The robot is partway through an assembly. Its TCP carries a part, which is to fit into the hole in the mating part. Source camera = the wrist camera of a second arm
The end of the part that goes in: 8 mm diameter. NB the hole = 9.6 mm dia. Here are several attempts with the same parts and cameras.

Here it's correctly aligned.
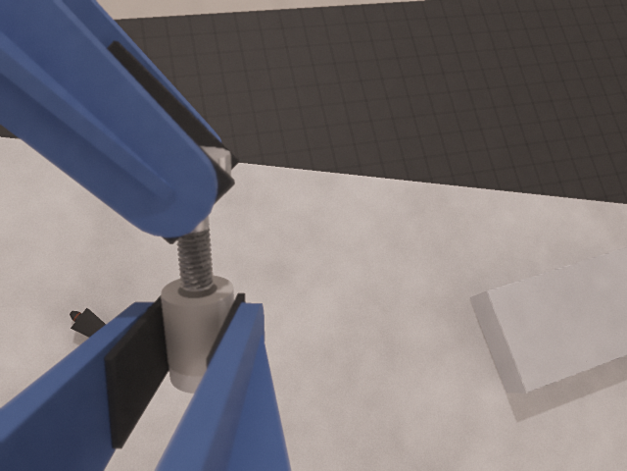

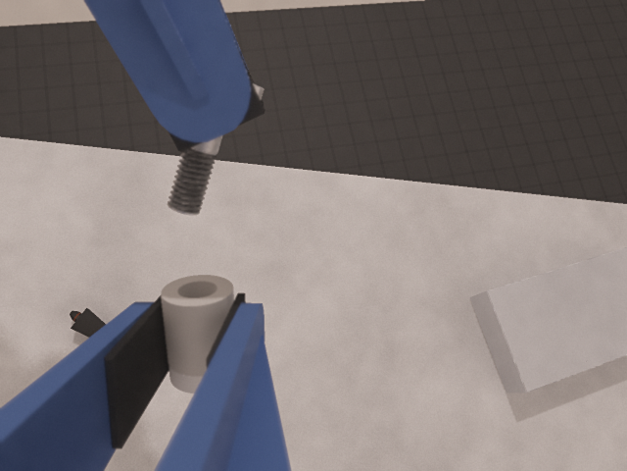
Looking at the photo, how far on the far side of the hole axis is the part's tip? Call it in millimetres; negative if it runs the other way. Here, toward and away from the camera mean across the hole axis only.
2.1
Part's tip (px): [183, 209]
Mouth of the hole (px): [197, 289]

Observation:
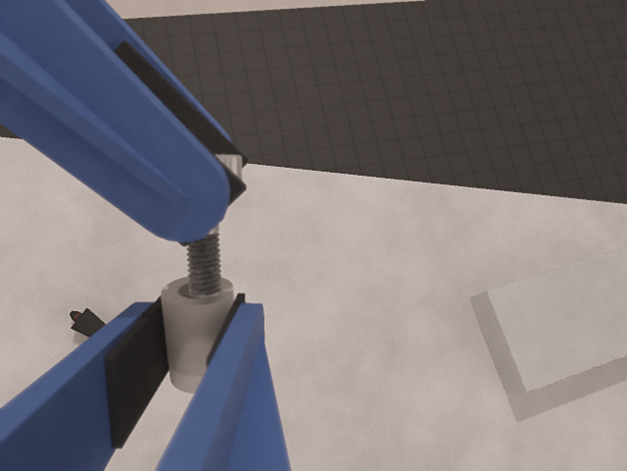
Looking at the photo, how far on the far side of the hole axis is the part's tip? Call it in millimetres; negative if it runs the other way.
-3.6
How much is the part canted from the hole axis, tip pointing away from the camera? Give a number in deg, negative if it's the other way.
-8
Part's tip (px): [205, 292]
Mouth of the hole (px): [197, 289]

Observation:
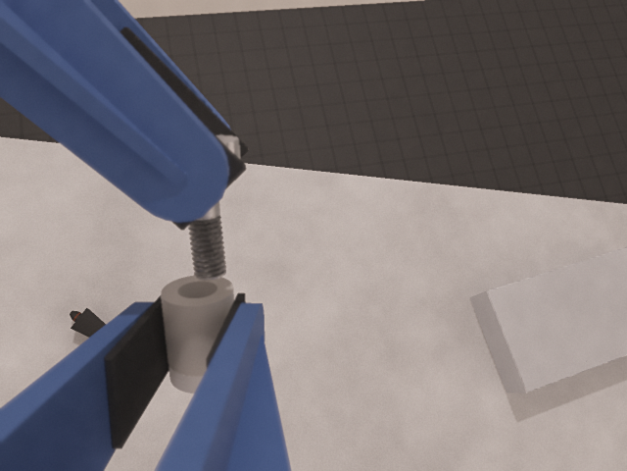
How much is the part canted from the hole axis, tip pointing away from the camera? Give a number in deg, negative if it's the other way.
-2
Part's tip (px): [210, 274]
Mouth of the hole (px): [197, 289]

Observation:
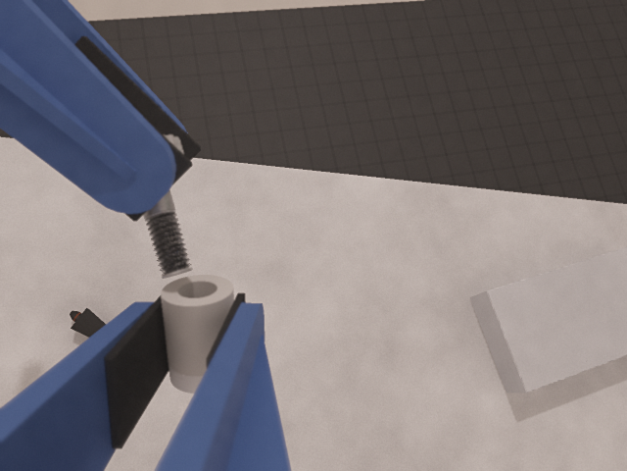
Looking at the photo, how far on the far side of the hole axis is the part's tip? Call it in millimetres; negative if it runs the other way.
1.7
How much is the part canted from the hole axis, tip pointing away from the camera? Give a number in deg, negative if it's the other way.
-26
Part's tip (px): [177, 274]
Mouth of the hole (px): [197, 289]

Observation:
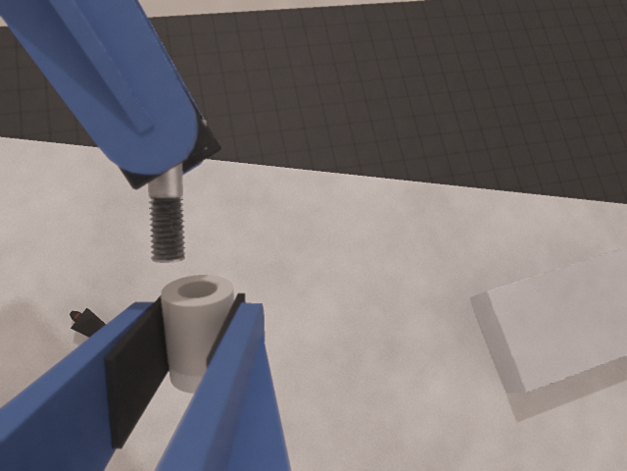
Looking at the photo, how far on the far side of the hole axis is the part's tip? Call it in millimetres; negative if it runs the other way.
-0.8
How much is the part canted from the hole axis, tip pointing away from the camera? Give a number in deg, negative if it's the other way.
-11
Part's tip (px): [168, 259]
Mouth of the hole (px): [197, 289]

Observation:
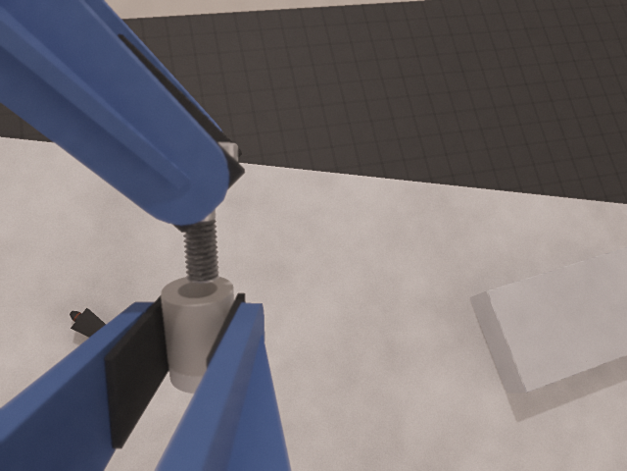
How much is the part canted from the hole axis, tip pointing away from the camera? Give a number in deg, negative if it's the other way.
-7
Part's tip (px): [202, 278]
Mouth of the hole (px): [197, 289]

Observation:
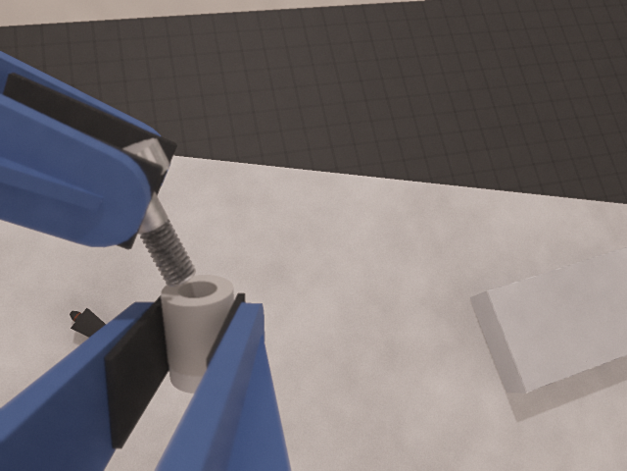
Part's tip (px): [181, 277]
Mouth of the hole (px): [197, 289]
